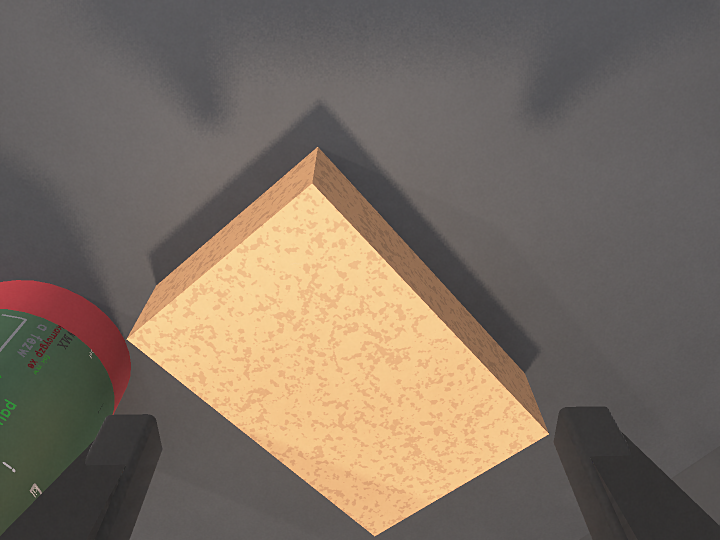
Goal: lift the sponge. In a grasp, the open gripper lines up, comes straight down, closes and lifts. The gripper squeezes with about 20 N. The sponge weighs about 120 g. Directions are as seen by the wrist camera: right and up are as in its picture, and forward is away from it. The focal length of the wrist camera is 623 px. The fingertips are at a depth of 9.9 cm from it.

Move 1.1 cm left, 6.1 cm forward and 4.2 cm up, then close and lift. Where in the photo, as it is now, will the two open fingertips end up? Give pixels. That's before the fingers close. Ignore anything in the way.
(191, 205) and (437, 202)

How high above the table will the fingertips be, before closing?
0.2 cm

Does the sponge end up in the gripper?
No.

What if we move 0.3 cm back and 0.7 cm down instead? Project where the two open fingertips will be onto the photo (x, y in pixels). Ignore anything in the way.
(153, 481) and (561, 474)

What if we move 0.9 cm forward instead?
(177, 418) and (538, 411)

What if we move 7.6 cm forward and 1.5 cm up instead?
(246, 309) and (470, 305)

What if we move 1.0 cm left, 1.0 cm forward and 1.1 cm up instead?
(124, 351) and (482, 346)

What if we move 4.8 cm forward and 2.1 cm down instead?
(224, 466) and (491, 461)

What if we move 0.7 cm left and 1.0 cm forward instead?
(140, 417) and (500, 411)

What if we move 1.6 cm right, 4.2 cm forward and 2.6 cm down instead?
(290, 497) and (568, 492)

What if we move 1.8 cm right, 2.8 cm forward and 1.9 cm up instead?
(293, 302) and (601, 297)
